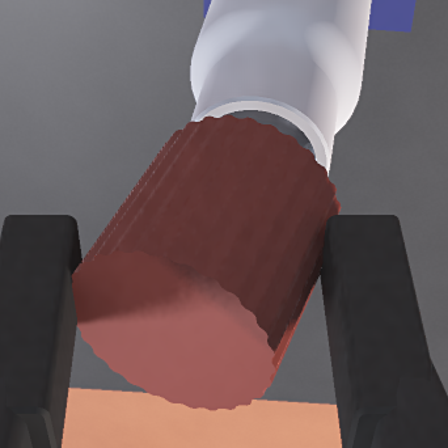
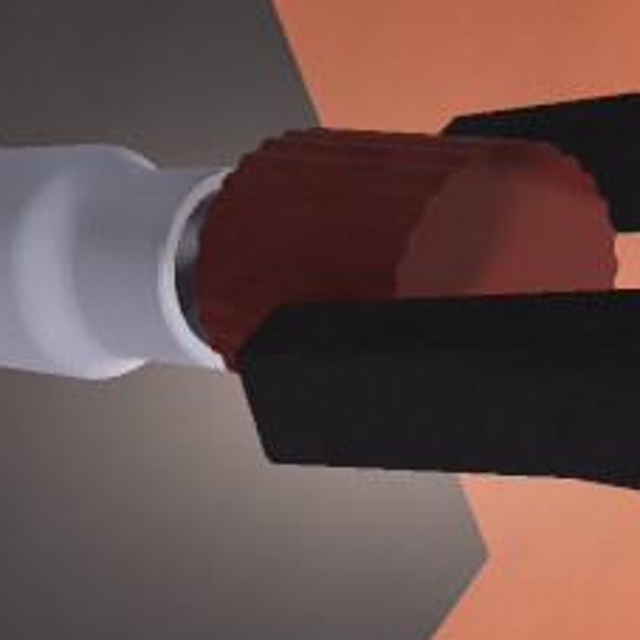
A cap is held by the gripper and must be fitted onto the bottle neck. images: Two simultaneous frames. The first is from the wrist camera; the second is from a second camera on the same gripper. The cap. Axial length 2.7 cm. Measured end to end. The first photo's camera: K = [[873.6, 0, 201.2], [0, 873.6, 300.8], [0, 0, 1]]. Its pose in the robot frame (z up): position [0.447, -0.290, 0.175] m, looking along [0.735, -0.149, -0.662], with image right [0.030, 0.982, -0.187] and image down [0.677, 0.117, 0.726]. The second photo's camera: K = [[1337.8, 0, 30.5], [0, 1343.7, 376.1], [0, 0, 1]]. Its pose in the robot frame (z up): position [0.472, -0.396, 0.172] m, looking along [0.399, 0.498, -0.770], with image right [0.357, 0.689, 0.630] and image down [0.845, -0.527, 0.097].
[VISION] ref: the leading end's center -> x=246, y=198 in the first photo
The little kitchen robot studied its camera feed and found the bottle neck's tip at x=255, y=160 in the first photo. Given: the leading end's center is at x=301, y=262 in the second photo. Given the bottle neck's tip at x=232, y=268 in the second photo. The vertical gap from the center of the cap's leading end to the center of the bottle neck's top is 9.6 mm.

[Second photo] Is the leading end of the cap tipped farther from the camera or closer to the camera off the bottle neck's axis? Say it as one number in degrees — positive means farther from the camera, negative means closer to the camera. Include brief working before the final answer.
If it were straight, the cap would be seen about 51° from end-on
It's seen about 41° from end-on
Its tail end leans 51 - 41 = 10° closer to the camera, so its leading end points farther from the camera
So: 10
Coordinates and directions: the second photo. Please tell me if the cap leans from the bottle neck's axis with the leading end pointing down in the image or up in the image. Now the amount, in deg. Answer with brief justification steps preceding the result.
Leading end at x=301, y=262
20 mm back along its center line: x=450, y=291
If it were straight, that would be at x=478, y=269
The difference has a component of 22.3 px down in the image
At about 11.38 px/mm, that's 22.3 / 11.38 = 2.0 mm
Its tail end leans asin(2.0 / 20) = 6° that way, so its leading end points up in the image
So: 6 deg up
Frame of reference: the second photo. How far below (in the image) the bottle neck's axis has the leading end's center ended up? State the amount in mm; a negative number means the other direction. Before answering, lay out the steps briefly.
Leading end at x=301, y=262, bottle neck at x=232, y=268
Gap along the axis ≈ 9.6 mm
Pushed straight on, it lands at x=230, y=259
Its miss has a component of 8.9 px up in the image
Scale that way ≈ 9.48 px/mm
Offset = 8.9 / 9.48 = 0.9 mm
So: -0.9
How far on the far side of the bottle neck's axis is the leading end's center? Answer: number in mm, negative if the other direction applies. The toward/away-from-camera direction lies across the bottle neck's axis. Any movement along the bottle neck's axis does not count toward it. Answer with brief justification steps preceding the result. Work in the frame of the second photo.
The second photo: leading end at x=301, y=262, bottle neck at x=232, y=268
The first photo: leading end at x=246, y=198, bottle neck at x=255, y=160
Let g be the gap along the axis, d the offset away from the second photo's camera, and s the offset downward in the second photo
s ≈ -0.9 mm
In the second photo it looks 6.8 mm out along the axis: 0.74 g + 0.67 d = 6.8
In the first photo it looks 0.0 mm across the axis (right is positive): 0.93 d - 0.36 s = 0.0
Solving: g = 9.5 mm, d = -0.3 mm
So: -0.3
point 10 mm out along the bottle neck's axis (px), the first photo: x=244, y=205
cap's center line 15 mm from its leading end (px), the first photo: x=205, y=270
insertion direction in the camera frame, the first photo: [0.19, -0.73, 0.66]
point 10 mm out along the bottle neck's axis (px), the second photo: x=306, y=272
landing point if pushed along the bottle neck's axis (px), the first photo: x=256, y=155
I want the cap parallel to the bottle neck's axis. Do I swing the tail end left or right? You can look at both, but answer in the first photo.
right
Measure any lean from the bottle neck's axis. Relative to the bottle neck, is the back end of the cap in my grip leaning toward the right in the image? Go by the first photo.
No
